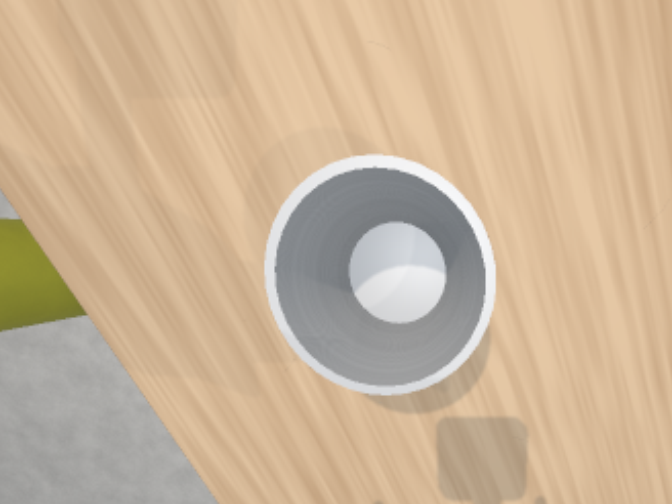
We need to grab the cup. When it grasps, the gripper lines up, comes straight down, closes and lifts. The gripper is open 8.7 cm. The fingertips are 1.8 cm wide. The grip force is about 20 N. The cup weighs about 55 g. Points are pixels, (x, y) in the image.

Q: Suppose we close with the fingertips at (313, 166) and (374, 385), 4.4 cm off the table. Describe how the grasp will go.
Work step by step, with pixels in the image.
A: Way in: clear.
The fingers overlap it by 2.8 cm from their tips.
Width at the pads: 7.3 cm
Once gripped, the pads press on it about 20° from head-on.
Weight: about 55 g
Center of mass: (392, 278), 1.8 cm horizontally from the middle of where it's gripped
The pads can hold that.
Answer: It's held firmly, and lifts cleanly.
